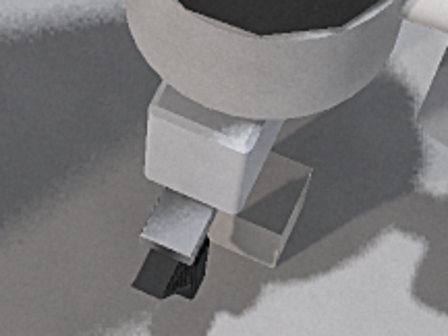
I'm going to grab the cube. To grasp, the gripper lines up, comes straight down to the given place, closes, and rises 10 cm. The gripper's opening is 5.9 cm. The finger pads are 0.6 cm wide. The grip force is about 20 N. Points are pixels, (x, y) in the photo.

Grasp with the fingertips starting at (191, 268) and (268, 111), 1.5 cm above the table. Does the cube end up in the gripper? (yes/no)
yes
